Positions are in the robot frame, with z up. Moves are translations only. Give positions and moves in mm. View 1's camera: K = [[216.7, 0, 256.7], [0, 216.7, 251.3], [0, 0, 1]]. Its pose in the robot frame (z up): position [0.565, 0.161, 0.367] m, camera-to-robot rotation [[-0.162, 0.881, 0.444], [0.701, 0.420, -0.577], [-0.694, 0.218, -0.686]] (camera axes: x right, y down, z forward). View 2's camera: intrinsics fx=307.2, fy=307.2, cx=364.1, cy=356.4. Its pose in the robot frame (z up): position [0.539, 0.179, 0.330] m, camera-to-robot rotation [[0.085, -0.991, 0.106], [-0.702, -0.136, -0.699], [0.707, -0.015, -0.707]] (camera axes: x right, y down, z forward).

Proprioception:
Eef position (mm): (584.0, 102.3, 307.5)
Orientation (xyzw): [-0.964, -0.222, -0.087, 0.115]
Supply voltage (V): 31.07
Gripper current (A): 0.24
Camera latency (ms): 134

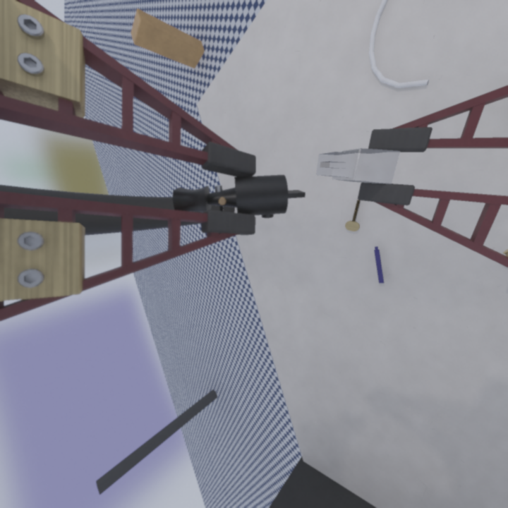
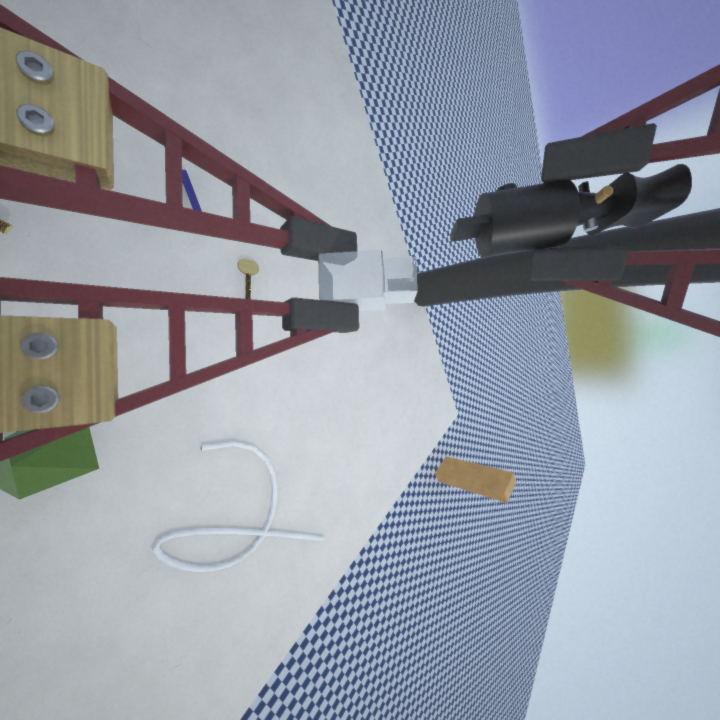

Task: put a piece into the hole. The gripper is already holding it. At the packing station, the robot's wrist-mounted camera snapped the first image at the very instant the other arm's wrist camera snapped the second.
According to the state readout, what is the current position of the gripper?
(584.0, 102.3, 307.5)
